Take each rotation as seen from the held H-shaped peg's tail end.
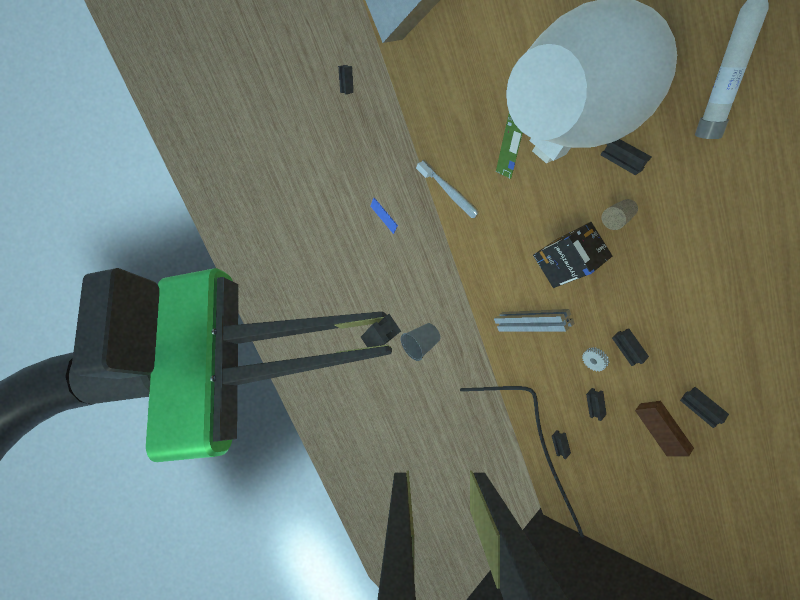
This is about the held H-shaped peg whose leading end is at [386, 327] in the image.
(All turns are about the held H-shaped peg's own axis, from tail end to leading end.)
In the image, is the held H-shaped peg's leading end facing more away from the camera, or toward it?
toward

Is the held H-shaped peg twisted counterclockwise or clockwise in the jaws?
clockwise

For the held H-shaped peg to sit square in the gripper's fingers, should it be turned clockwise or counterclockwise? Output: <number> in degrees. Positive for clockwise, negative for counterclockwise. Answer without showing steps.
-29.5
